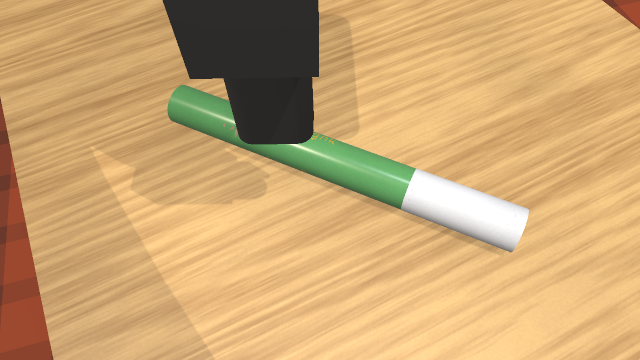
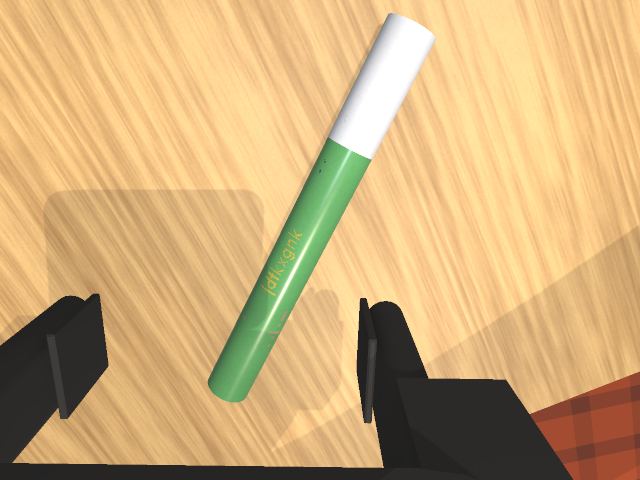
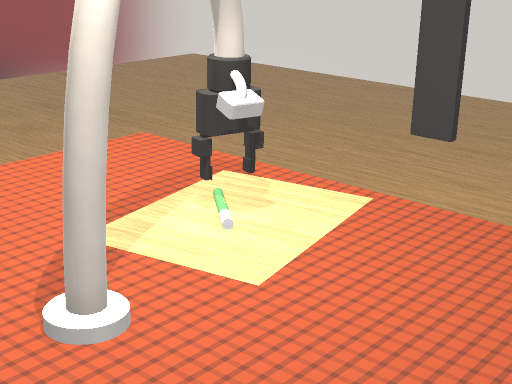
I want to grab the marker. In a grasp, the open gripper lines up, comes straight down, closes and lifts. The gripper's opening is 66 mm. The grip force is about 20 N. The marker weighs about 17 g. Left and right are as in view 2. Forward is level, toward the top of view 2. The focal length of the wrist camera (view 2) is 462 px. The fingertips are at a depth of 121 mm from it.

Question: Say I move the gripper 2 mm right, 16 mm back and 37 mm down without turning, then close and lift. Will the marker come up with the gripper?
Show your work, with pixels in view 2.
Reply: Open fingertips: (163, 319) and (352, 322)
Their height above the table: 14 mm
Way in: clear.
The fingers overlap it by 2 mm from their tips.
They meet a corner or a slope.
That's too steep for friction to hold.
Answer: No.

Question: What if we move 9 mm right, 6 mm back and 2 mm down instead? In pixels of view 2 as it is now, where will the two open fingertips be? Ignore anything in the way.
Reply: (143, 347) and (388, 350)

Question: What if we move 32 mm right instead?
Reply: (229, 329) and (481, 334)
